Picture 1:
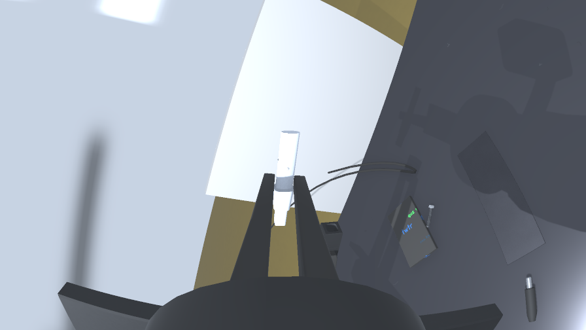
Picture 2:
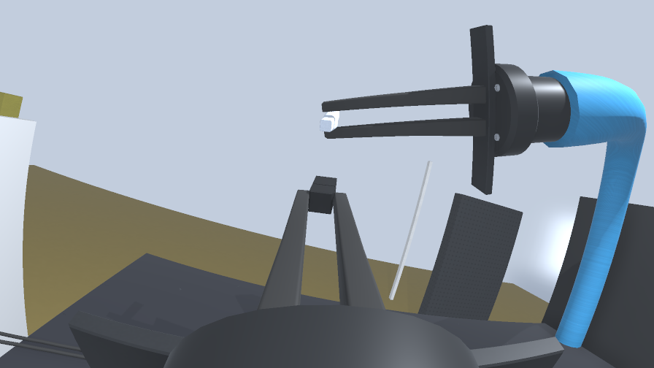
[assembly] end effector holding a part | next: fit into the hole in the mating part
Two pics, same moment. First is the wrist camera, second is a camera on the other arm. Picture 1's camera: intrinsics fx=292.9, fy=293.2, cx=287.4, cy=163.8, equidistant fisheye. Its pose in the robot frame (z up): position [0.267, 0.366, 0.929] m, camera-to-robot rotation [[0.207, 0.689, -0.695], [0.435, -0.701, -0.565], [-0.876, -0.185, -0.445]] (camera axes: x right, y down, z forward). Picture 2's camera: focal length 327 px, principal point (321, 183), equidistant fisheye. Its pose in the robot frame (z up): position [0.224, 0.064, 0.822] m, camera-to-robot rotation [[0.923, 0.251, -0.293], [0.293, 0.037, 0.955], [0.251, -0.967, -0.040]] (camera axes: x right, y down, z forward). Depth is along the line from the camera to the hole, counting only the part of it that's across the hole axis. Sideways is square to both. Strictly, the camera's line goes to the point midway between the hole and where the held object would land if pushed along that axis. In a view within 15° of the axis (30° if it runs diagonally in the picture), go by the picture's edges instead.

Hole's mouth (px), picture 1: (331, 227)
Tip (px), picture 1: (279, 222)
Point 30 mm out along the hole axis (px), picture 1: (339, 189)
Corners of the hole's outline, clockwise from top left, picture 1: (324, 224), (335, 223), (339, 231), (327, 232)
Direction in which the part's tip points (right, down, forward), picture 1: [-0.11, 0.86, 0.51]
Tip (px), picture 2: (325, 125)
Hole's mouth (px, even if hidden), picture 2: (325, 186)
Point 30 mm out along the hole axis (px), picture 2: (331, 170)
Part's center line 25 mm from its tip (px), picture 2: (331, 120)
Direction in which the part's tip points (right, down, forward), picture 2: [-0.15, 0.30, -0.94]
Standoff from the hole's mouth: 4.5 mm
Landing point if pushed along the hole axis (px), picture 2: (324, 127)
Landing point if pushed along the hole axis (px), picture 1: (279, 227)
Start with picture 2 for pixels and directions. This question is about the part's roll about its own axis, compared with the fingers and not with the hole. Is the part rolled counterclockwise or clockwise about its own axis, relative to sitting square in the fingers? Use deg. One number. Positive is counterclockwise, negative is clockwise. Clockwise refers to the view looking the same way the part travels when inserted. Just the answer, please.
10
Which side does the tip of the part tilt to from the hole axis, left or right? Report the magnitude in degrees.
Left, 2 degrees
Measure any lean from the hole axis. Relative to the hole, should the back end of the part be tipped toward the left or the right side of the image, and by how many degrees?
Toward the left side, 2 degrees
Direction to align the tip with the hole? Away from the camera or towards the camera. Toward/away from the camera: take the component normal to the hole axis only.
Away
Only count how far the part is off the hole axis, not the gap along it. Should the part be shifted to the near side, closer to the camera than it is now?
No
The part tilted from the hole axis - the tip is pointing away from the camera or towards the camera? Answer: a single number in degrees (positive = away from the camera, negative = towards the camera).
-1
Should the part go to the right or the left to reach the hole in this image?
The right
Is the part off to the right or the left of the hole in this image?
The left
